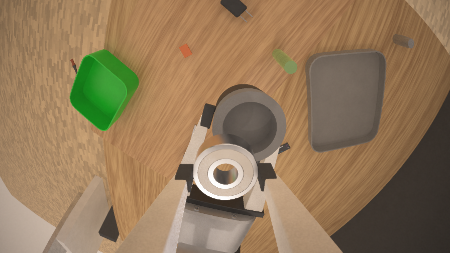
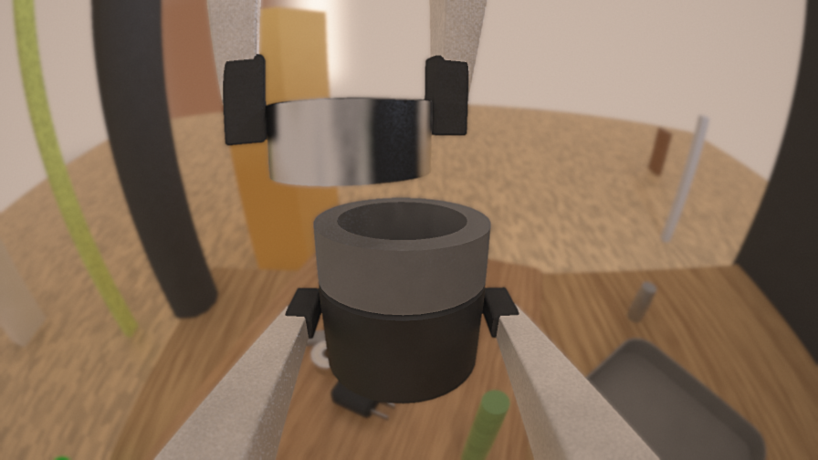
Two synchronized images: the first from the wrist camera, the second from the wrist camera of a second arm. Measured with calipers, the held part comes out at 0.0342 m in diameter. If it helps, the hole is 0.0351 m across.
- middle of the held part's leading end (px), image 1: [225, 161]
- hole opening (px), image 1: [250, 129]
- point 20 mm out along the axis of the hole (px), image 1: [254, 141]
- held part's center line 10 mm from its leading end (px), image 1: [225, 169]
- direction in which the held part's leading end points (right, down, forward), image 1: [-0.01, -0.30, 0.95]
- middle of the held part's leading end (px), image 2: [350, 170]
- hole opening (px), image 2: [402, 217]
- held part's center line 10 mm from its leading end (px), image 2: [349, 123]
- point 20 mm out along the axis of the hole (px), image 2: [402, 143]
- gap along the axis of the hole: 16 mm
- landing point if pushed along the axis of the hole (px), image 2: [352, 241]
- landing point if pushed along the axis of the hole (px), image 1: [224, 149]

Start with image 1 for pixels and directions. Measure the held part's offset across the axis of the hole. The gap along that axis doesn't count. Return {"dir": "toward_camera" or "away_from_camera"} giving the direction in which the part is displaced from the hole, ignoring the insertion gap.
{"dir": "away_from_camera"}

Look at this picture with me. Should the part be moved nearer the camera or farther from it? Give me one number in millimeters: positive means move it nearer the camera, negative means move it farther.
+11 mm
